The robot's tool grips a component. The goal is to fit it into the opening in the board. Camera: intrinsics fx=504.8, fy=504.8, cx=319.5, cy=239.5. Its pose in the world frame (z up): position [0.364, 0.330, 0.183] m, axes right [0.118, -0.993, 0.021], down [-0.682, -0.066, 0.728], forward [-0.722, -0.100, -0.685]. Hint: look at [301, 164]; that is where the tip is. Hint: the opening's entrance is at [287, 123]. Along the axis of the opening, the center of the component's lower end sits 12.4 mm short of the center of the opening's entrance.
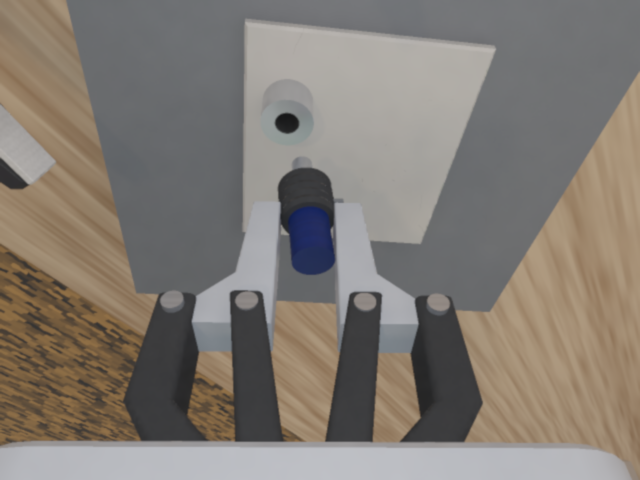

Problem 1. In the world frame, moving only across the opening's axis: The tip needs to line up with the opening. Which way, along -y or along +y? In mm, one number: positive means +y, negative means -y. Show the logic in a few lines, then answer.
Move right ≈ -4.6 mm, along [0.06, -1.00, 0.00]
Move farther from the camera ≈ -5.4 mm, along [-1.00, -0.06, 0.00]
y: -4.6 × -1.0 + -5.4 × -0.06 = 4.9 mm
Answer: 4.9
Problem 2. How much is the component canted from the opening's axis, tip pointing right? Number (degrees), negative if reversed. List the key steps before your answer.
Tip at [301, 164]
30 mm back along its center line: [310, 240]
If it were straight, that would be at [301, 239]
The difference has a component of 9.8 px right
At about 4.0 px/mm, that's 9.8 / 4.0 = 2.4 mm
Its back end leans asin(2.4 / 30) = 5° that way, so its tip points left
Answer: -5
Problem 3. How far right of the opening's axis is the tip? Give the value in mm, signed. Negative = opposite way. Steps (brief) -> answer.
Tip at [301, 164], opening at [287, 123]
Gap along the axis ≈ 12.4 mm
Pushed straight in, it lands at [301, 138]
Its miss has a component of 15.1 px right
Scale that way ≈ 3.31 px/mm
Offset = 15.1 / 3.31 = 4.6 mm
Answer: 4.6
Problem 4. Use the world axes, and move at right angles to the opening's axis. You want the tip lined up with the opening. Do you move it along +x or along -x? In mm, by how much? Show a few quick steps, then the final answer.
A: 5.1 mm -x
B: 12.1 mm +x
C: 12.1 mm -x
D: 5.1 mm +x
Move right ≈ -4.6 mm, along [0.06, -1.00, 0.00]
Move farther from the camera ≈ -5.4 mm, along [-1.00, -0.06, 0.00]
x: -4.6 × 0.06 + -5.4 × -1.0 = 5.1 mm
Answer: D
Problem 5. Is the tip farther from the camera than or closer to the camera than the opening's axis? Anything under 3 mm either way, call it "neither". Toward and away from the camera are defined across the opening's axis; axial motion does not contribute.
Farther
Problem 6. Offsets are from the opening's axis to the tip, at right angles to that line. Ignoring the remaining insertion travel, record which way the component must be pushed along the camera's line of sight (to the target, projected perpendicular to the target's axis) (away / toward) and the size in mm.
Toward, 5.4 mm
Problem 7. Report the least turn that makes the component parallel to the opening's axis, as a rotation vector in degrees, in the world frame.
[-5, 0, 0]
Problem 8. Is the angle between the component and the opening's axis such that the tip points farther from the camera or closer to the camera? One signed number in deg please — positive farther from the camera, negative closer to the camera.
-1
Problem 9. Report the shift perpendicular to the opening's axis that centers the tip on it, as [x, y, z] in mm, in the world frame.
[5.1, 4.9, 0.0]
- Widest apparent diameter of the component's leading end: 21 px
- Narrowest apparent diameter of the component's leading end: 16 px
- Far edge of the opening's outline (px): [287, 133]
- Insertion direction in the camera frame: [-0.02, -0.73, 0.68]
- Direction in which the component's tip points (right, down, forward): [-0.10, -0.73, 0.67]
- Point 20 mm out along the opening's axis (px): [285, 165]
